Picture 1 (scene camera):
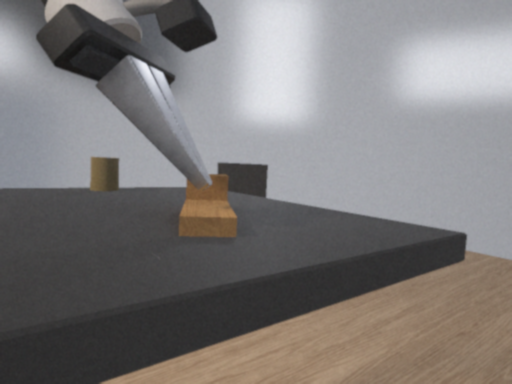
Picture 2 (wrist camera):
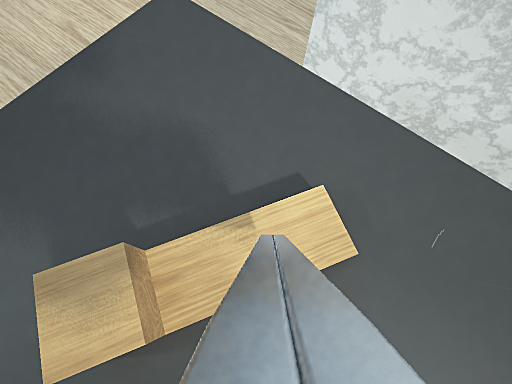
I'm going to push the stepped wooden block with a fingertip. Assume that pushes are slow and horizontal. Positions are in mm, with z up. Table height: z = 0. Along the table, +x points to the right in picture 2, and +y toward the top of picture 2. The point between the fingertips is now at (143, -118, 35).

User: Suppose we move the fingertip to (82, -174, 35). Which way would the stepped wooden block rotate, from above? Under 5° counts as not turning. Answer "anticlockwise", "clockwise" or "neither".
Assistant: neither

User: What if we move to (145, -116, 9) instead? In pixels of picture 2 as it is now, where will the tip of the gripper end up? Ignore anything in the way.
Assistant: (271, 246)
